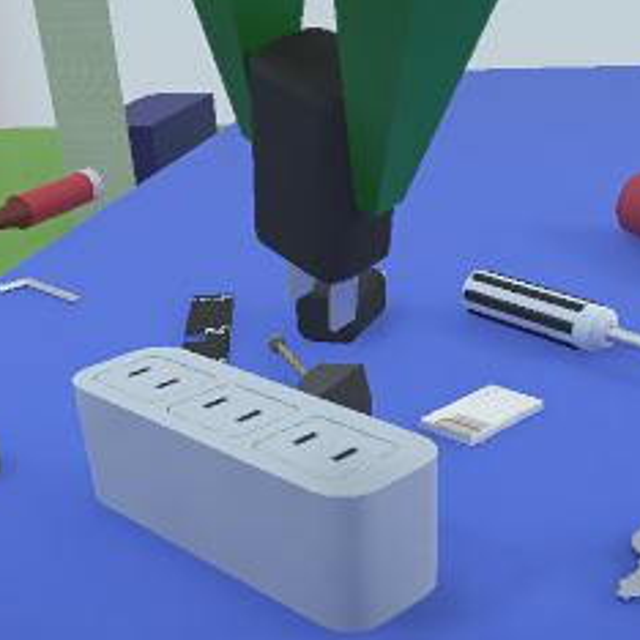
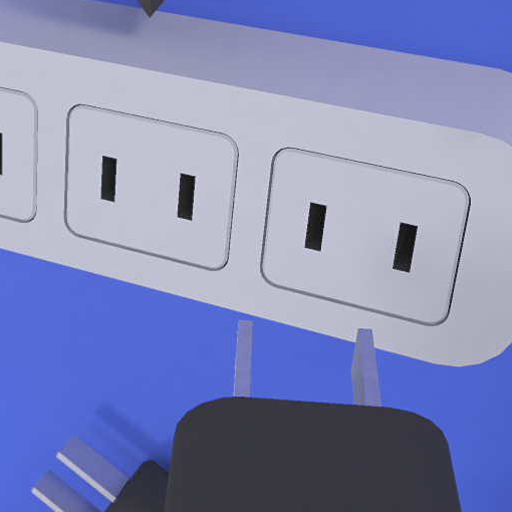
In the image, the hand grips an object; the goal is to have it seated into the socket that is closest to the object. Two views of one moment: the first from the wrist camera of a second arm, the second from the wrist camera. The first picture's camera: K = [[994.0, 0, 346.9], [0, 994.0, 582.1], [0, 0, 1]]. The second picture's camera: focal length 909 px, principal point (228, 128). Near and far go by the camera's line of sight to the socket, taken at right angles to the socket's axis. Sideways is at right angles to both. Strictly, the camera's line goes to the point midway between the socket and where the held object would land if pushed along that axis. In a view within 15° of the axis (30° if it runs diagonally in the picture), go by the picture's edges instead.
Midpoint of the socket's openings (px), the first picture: (324, 446)
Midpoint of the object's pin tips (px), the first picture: (320, 310)
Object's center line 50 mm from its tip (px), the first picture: (326, 70)
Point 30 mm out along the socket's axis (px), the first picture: (317, 316)
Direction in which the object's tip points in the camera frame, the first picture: [-0.04, 0.59, 0.81]
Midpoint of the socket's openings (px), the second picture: (359, 237)
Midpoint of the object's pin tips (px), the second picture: (302, 343)
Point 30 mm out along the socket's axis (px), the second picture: (303, 347)
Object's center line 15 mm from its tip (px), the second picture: (305, 457)
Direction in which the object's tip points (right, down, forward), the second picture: [0.05, -0.51, 0.86]
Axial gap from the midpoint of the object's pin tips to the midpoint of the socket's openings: 31 mm
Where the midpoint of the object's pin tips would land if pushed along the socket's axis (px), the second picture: (361, 230)
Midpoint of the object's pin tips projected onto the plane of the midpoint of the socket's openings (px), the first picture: (328, 444)
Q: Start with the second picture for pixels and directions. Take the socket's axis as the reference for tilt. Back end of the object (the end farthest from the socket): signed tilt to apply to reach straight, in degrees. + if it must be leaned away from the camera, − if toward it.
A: -6°
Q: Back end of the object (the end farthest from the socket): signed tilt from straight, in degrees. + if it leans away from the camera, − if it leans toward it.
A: 6°
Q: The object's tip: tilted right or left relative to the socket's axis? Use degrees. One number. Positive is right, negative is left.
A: -20
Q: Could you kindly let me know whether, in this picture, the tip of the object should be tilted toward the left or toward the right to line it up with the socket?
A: The tip should be tilted toward the right.
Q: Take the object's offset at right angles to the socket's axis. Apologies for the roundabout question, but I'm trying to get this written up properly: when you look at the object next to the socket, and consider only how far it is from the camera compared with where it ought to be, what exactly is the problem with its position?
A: It's too close to the camera
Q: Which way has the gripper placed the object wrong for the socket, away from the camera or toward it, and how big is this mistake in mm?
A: Toward the camera, 1 mm.
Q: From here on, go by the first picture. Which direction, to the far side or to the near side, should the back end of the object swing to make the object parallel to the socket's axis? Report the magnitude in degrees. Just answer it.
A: Far side, 20°
